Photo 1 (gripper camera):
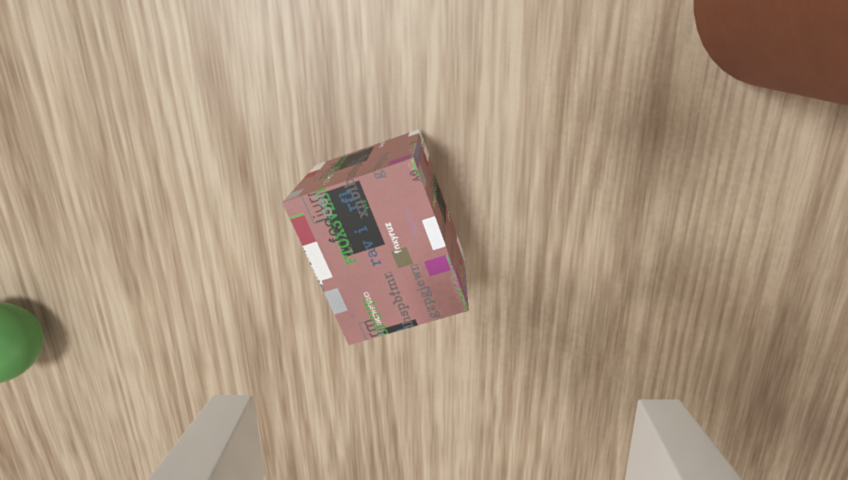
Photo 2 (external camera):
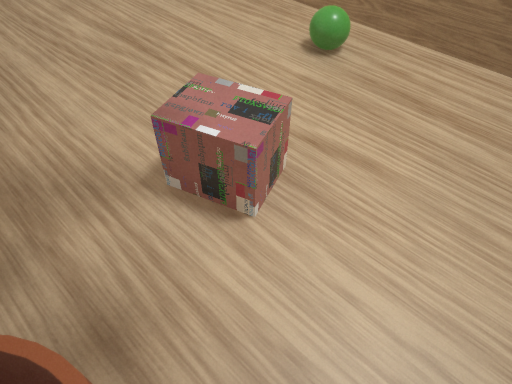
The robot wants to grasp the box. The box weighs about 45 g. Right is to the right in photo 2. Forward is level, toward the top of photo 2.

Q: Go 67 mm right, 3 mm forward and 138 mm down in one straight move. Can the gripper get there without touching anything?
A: Yes.
